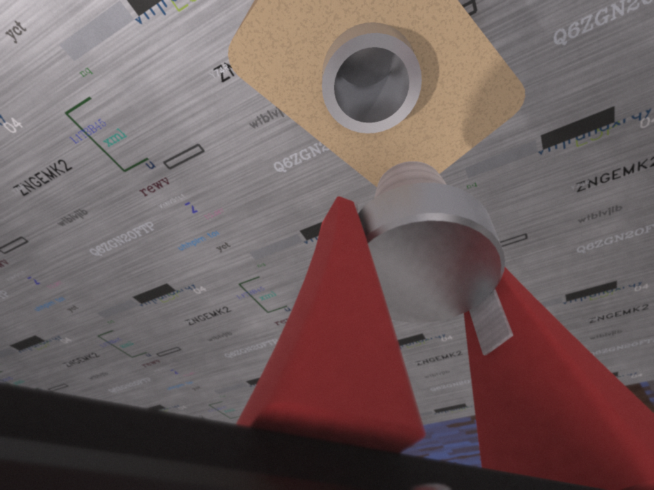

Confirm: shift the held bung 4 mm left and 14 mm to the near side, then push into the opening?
Not yet. Swing the held bung's tail end 3° right and 2° to the far side, pivoting on its leading end. Then make that move, and guide it straight in.
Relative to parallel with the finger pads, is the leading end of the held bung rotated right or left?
Right
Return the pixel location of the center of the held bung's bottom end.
x=409, y=190
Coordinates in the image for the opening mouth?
x=371, y=87
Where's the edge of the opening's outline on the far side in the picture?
x=379, y=121
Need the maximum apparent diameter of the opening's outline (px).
78
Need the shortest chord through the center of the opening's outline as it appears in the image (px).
72
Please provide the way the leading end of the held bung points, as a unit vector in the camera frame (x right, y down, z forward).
[0.05, -0.68, 0.74]
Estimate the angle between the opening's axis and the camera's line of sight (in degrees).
22
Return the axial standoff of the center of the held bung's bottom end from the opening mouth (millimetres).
42
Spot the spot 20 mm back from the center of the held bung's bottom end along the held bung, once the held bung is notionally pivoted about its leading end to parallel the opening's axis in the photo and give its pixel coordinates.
x=421, y=237
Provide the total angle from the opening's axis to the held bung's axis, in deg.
3
